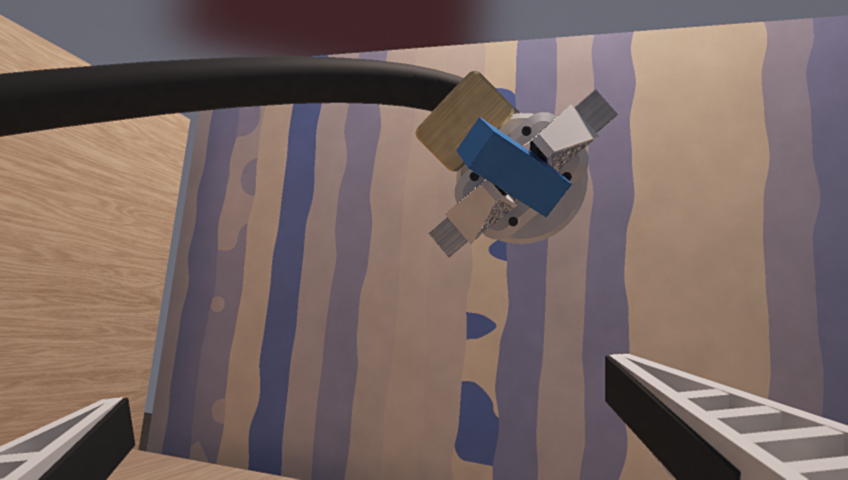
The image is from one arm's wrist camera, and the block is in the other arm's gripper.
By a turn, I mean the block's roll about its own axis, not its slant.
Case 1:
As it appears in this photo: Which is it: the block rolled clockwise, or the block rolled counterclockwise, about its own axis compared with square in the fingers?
Counterclockwise
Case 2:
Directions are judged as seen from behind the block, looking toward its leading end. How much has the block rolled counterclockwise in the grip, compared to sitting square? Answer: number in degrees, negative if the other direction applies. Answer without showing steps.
-15
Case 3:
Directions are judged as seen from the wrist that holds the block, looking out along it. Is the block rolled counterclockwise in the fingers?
No
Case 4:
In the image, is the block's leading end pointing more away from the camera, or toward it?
Toward
